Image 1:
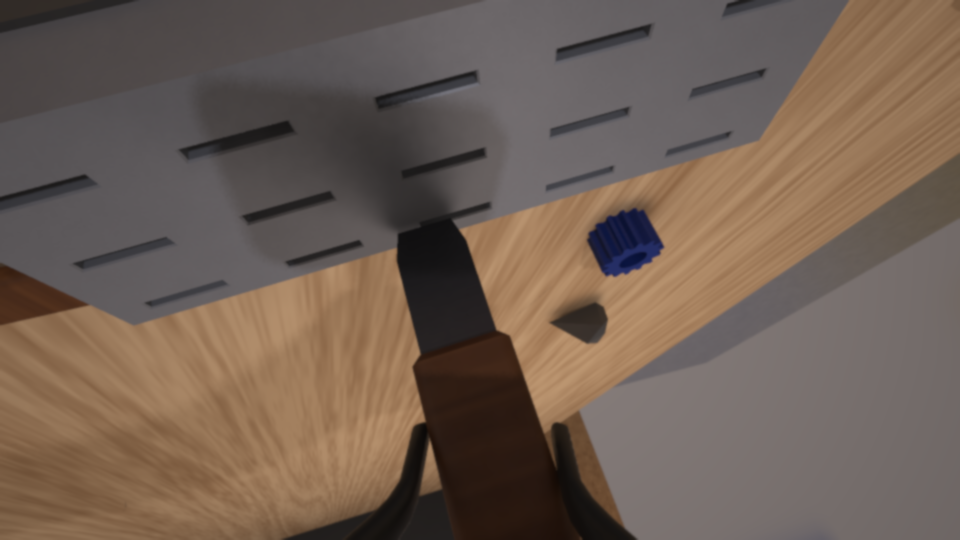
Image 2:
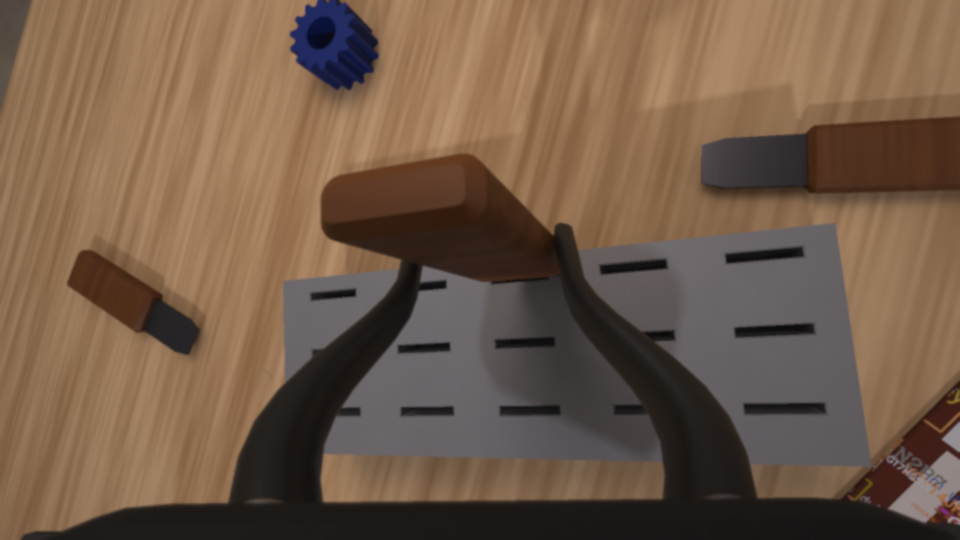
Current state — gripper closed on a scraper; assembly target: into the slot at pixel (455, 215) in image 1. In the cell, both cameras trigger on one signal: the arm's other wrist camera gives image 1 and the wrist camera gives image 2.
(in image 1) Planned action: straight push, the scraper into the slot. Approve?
No. Tilt the scraper's tail end 2 deg to the near side, pivoting on its tip. Move the scraper 8.8 mm right. Then push it straight in.

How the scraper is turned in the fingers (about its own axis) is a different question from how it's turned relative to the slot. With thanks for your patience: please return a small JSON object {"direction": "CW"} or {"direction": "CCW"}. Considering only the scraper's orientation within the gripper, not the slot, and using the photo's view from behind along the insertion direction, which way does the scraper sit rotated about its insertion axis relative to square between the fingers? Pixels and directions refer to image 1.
{"direction": "CCW"}

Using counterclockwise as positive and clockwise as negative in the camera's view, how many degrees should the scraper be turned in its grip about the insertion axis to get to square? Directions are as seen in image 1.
-3°
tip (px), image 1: (424, 226)
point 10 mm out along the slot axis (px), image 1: (465, 246)
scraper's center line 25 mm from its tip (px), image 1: (449, 310)
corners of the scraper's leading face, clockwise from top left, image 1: (397, 233), (450, 217), (451, 219), (398, 235)
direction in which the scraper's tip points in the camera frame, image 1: [-0.30, -0.86, 0.42]
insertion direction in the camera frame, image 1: [-0.30, -0.84, 0.45]
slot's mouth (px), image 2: (519, 277)
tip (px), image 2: (545, 275)
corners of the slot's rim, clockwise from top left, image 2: (490, 275), (548, 270), (549, 279), (490, 284)
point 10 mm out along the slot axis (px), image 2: (511, 275)
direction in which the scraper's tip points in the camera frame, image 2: [0.30, 0.12, 0.94]
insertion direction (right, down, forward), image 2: [0.30, 0.08, 0.95]
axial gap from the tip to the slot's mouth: 0.7 mm
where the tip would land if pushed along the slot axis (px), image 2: (545, 275)
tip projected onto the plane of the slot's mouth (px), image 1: (424, 224)

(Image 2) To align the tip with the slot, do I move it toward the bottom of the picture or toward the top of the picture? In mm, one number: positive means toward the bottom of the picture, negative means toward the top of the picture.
+0.4

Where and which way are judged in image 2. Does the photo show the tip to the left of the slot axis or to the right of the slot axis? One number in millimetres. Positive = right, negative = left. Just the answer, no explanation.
+8.8

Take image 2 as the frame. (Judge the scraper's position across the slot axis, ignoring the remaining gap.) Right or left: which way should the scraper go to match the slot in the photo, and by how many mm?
Left, 8.8 mm
